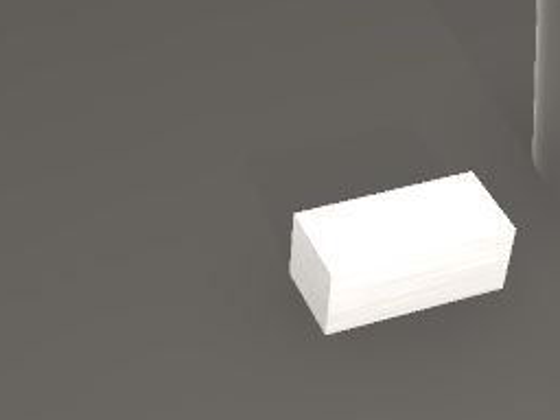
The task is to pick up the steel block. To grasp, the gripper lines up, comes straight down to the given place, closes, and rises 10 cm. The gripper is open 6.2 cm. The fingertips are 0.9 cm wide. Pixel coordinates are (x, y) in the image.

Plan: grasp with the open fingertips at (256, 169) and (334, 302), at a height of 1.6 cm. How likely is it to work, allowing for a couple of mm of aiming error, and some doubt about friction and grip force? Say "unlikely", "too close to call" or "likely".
too close to call
